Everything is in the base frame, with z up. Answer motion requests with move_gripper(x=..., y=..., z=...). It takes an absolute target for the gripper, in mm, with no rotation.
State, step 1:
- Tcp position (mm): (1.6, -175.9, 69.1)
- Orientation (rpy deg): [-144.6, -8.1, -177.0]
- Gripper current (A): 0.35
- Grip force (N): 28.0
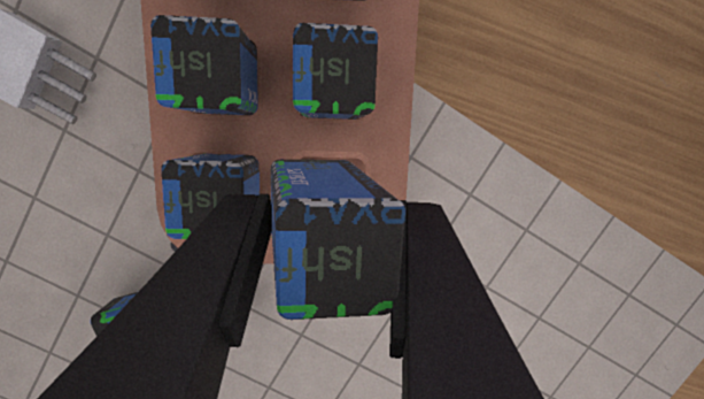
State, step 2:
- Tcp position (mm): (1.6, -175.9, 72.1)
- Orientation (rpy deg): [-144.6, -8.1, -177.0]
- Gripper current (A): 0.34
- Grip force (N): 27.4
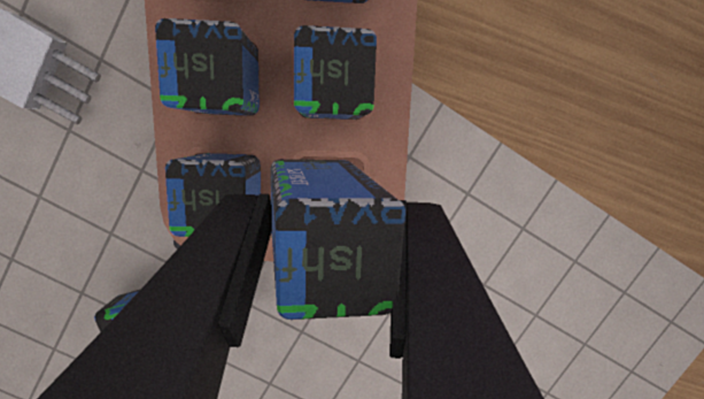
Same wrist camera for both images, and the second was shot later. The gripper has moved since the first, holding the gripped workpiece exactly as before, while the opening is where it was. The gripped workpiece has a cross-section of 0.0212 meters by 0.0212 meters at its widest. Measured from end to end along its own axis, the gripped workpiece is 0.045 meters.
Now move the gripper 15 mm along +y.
move_gripper(x=1.6, y=-160.9, z=72.1)
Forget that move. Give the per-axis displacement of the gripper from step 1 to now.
(0.0, 0.0, 3.0)
